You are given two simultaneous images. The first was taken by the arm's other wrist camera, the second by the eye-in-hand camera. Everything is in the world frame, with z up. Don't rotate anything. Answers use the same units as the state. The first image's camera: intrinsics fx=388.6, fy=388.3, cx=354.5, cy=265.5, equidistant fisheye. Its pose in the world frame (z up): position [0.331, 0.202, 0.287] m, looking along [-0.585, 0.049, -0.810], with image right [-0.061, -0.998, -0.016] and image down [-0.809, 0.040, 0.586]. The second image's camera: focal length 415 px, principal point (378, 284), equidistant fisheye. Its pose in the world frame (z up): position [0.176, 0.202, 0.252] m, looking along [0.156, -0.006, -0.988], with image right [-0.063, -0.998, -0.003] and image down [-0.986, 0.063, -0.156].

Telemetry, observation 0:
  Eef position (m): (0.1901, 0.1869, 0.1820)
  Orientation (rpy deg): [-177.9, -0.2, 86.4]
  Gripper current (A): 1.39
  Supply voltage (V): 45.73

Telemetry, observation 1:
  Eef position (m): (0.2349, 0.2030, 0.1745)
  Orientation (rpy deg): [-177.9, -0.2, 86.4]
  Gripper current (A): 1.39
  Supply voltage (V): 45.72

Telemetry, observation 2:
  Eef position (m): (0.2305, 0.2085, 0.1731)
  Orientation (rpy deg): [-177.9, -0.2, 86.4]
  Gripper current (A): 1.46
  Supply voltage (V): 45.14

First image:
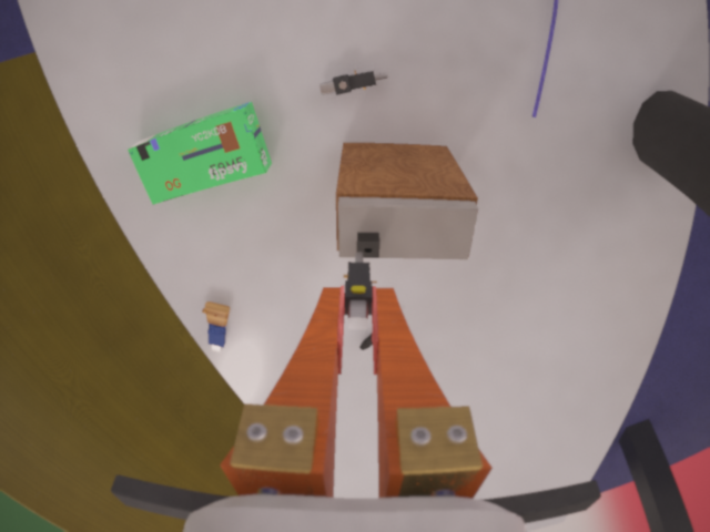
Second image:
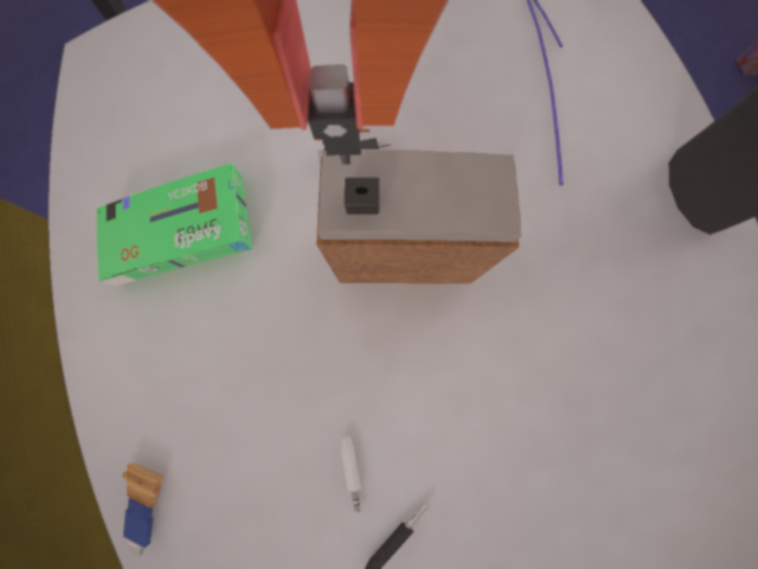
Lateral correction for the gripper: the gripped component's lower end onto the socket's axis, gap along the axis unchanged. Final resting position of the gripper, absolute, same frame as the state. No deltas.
(0.2251, 0.2045, 0.1731)
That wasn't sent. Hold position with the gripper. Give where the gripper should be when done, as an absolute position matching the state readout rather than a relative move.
(0.2305, 0.2085, 0.1731)
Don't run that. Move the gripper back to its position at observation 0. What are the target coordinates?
(0.1901, 0.1869, 0.1820)
